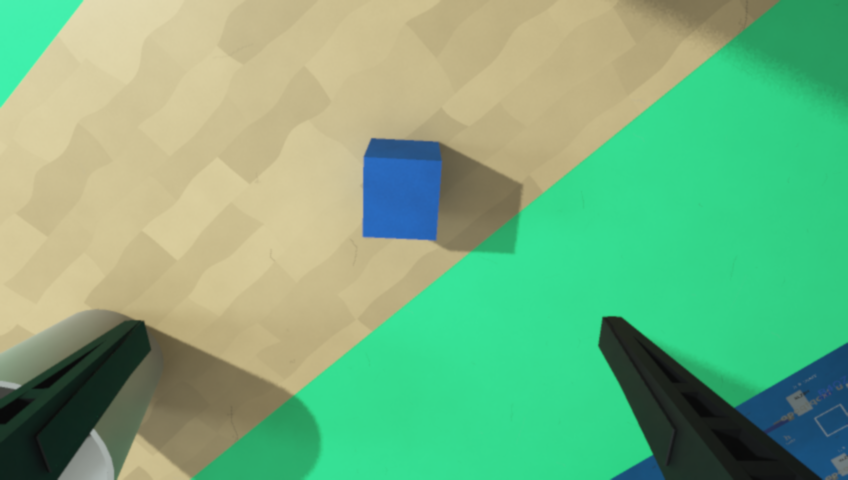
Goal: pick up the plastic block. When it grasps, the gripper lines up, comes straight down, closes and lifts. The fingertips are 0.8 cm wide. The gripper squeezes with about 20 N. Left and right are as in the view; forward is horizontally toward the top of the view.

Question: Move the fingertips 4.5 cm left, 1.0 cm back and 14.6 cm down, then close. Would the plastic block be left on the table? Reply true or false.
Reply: true

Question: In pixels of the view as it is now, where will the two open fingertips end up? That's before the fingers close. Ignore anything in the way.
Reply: (204, 186) and (408, 185)

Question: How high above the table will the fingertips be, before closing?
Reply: 1.3 cm
